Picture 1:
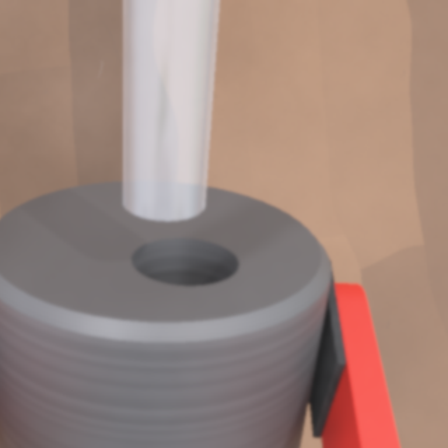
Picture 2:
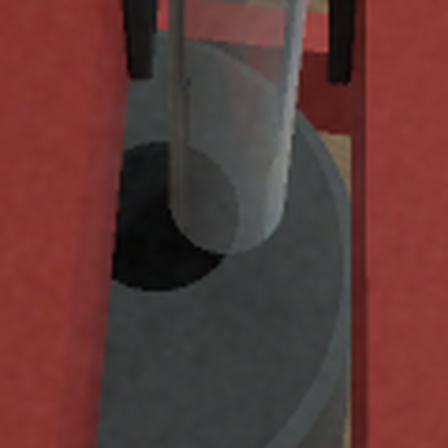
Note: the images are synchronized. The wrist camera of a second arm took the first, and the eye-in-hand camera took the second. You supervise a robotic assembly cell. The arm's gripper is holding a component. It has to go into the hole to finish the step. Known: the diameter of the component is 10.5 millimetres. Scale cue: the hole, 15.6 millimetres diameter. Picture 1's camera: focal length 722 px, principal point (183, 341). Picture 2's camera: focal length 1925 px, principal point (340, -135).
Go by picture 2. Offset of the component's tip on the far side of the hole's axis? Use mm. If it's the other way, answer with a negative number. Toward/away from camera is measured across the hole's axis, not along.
-3.8

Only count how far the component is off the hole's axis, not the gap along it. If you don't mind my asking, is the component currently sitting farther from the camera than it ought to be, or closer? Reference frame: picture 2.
closer

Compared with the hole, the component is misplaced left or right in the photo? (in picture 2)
Right

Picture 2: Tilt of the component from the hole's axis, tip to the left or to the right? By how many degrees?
2° left

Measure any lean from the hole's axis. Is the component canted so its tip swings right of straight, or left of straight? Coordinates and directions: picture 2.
Left
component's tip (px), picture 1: (164, 203)
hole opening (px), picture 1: (185, 260)
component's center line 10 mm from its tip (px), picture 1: (166, 125)
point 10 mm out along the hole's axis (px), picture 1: (189, 194)
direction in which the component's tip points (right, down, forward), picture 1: [-0.05, 0.82, 0.57]
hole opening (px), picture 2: (159, 215)
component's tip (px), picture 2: (227, 199)
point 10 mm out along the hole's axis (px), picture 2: (154, 174)
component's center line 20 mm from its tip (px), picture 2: (232, 106)
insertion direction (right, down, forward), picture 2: [-0.03, 0.53, 0.84]
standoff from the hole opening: 11.2 mm
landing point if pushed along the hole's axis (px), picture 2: (229, 244)
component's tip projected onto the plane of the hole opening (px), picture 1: (161, 281)
